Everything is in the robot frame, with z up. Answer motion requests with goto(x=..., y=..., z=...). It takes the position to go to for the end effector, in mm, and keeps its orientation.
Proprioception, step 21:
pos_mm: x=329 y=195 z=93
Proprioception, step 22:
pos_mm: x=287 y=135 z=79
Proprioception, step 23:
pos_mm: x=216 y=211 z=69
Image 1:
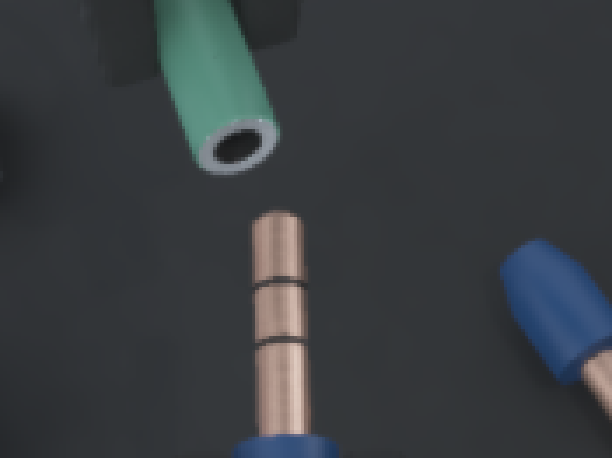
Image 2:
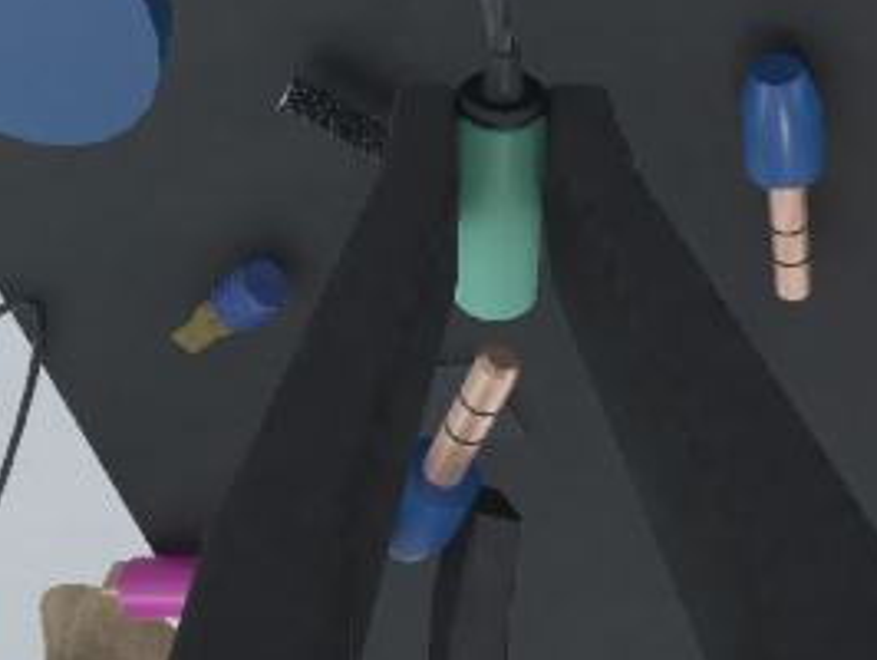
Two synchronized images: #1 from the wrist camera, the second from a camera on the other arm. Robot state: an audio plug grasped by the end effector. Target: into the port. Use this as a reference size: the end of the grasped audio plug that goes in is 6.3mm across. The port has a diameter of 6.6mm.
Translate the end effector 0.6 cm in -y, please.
goto(x=216, y=205, z=69)
